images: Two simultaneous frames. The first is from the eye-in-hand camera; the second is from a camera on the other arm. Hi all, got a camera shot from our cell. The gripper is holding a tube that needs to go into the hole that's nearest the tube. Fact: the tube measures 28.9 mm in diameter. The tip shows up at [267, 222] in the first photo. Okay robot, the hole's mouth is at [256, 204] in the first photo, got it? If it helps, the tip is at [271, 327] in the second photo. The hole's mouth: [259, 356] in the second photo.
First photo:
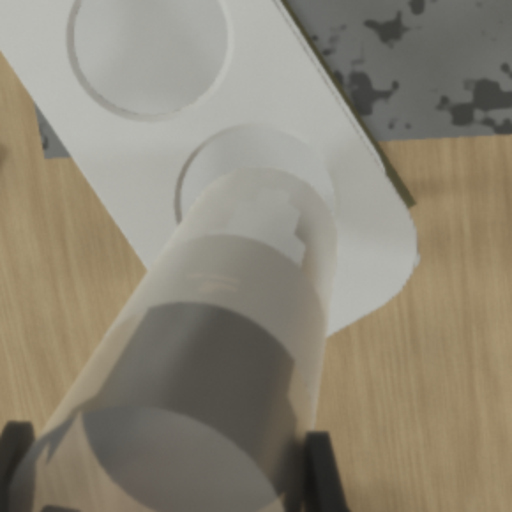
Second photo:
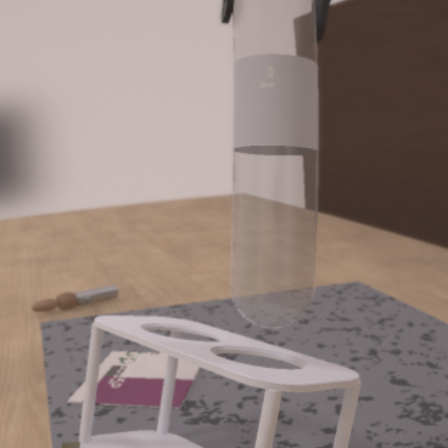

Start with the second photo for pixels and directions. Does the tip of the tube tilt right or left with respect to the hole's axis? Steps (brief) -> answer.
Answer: Tip at [271, 327]
50 mm back along its center line: [275, 179]
If it were straight, that would be at [291, 181]
The difference has a component of 16.4 px left
At about 2.96 px/mm, that's 16.4 / 2.96 = 5.5 mm
Its tail end leans asin(5.5 / 50) = 6° that way, so its tip points right
=> right

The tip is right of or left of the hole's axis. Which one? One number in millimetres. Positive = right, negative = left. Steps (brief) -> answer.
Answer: Tip at [271, 327], hole at [259, 356]
Gap along the axis ≈ 10.9 mm
Pushed straight in, it lands at [266, 358]
Its miss has a component of 6.5 px right
Scale that way ≈ 2.89 px/mm
Offset = 6.5 / 2.89 = 2.2 mm
=> 2.2

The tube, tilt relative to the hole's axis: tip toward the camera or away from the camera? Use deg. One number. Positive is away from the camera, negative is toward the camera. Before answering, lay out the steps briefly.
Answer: If it were straight, the tube would be seen about 83° from end-on
It's seen about 81° from end-on
Its tail end leans 83 - 81 = 2° toward the camera, so its tip points away from the camera
=> 2
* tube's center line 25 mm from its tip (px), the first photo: [253, 259]
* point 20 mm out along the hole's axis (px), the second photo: [268, 299]
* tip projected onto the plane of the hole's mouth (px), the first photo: [266, 208]
